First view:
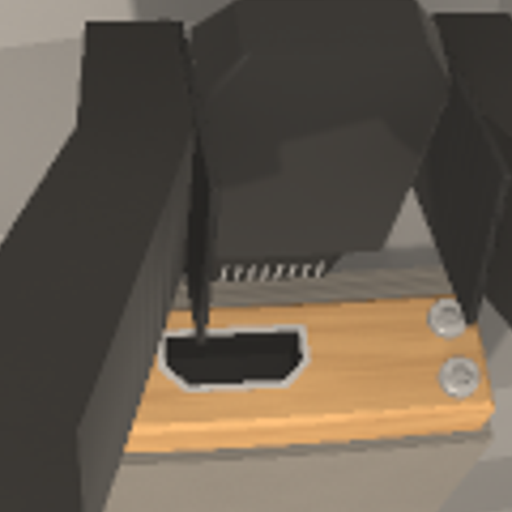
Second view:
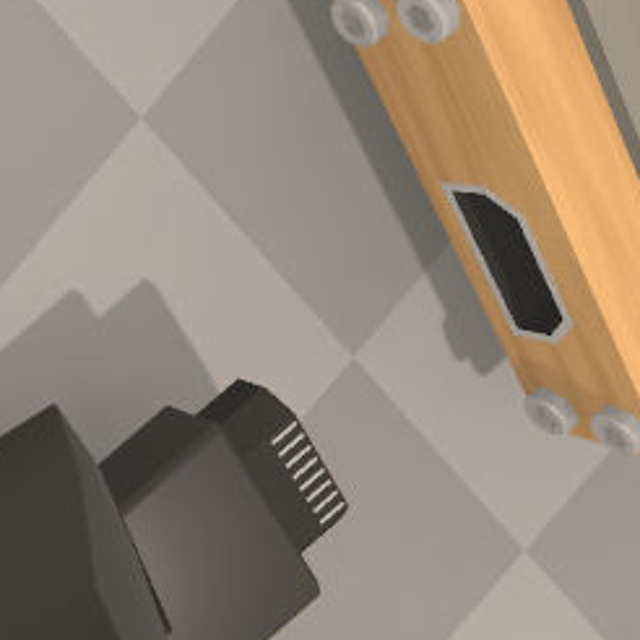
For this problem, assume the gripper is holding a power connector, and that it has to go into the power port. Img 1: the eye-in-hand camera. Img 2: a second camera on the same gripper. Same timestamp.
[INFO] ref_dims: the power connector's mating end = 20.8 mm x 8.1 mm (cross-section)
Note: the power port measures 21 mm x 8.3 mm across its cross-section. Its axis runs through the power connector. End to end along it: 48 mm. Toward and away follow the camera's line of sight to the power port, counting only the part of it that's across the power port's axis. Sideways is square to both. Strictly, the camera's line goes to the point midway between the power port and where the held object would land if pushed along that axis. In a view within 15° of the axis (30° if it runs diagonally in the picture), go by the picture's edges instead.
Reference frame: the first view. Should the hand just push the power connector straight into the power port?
Yes. It's lined up and straight, so guide it straight in.
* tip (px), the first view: (265,253)
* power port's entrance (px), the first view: (234,358)
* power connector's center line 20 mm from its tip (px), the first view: (290,170)
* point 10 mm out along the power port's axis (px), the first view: (243,329)
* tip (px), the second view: (300,451)
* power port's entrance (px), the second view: (512,265)
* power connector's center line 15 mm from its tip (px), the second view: (202,536)
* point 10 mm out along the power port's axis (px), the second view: (448,321)
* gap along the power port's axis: 32.9 mm
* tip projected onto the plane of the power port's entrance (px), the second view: (512,266)
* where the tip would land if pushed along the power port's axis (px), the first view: (233,358)
